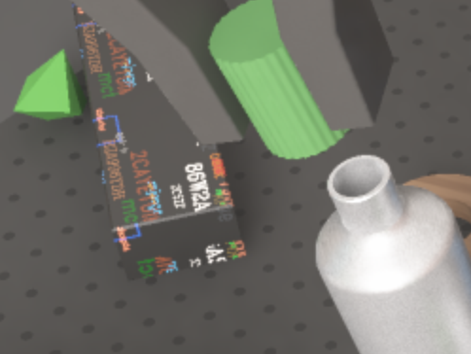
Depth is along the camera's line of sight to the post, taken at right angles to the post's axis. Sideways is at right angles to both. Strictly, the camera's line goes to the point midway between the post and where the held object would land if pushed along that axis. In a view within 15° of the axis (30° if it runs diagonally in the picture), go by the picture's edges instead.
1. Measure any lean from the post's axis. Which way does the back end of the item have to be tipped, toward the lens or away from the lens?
Toward the lens
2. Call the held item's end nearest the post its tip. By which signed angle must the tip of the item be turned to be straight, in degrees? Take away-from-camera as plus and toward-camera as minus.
+2.5°
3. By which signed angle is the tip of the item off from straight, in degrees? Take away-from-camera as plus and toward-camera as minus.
-2.5°
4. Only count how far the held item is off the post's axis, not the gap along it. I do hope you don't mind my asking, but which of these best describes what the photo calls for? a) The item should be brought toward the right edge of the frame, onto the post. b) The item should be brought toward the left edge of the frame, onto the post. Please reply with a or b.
a
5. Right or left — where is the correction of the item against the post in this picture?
Right
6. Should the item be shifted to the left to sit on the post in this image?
No
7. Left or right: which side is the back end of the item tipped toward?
Left
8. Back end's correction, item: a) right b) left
a
